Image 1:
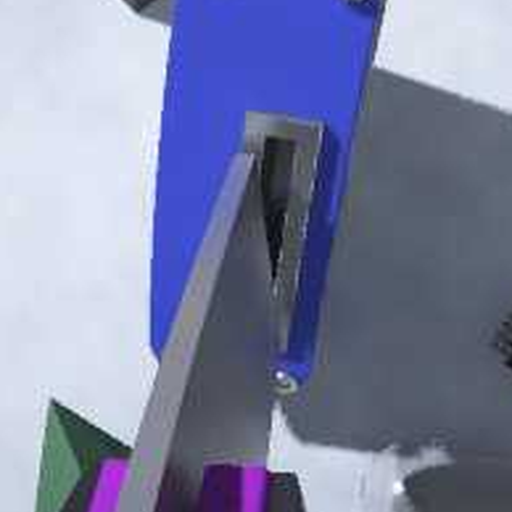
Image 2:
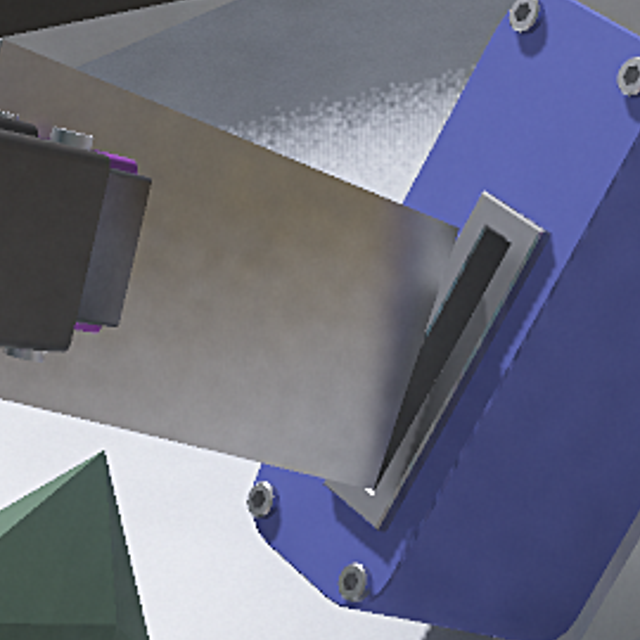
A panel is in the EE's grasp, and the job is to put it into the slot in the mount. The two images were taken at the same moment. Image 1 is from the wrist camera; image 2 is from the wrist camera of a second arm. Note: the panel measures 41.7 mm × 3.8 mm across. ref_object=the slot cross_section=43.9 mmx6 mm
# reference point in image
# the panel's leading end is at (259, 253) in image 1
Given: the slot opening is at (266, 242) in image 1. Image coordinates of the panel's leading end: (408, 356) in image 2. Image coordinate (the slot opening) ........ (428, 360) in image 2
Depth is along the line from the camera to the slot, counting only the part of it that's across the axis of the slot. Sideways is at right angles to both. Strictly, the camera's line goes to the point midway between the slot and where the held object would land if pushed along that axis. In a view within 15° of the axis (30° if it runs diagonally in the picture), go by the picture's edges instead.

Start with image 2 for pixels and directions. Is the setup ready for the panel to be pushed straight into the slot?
No. Turn the panel 14° clockwise, as seen from its back end. Shift the panel 0.9 mm closer to the camera. Then guide it straight in.

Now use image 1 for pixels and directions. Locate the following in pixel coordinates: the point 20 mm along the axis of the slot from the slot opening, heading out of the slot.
(251, 298)

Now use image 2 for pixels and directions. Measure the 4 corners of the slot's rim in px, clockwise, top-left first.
(485, 226), (510, 243), (372, 492), (349, 473)

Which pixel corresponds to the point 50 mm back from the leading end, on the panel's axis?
(164, 277)

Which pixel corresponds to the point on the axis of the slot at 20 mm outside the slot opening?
(339, 329)

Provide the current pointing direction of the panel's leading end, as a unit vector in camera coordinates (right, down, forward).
[0.57, 0.15, 0.81]

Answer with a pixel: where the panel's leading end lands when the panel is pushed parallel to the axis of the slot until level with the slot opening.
(423, 362)

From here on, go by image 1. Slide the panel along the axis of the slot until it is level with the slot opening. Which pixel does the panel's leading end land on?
(261, 245)

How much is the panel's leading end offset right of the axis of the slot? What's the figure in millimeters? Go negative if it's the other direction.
-0.7
